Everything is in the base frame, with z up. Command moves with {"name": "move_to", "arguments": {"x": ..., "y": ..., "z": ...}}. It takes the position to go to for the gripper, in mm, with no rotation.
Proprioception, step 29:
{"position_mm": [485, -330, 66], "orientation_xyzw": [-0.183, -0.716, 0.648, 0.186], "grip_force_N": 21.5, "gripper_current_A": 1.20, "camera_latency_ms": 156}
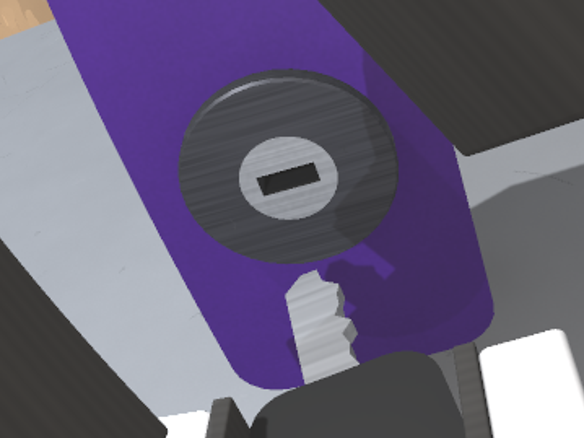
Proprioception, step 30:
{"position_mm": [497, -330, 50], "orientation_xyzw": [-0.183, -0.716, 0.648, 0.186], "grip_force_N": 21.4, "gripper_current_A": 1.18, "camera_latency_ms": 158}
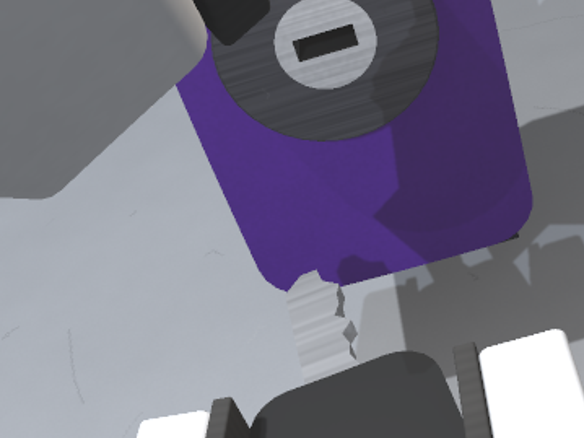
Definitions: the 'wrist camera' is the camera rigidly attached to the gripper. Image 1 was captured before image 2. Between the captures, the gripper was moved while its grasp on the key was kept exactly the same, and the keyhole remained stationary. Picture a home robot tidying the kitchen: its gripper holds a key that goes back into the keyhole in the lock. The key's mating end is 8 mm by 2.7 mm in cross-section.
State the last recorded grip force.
21.4 N
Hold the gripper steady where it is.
{"name": "move_to", "arguments": {"x": 497, "y": -330, "z": 50}}
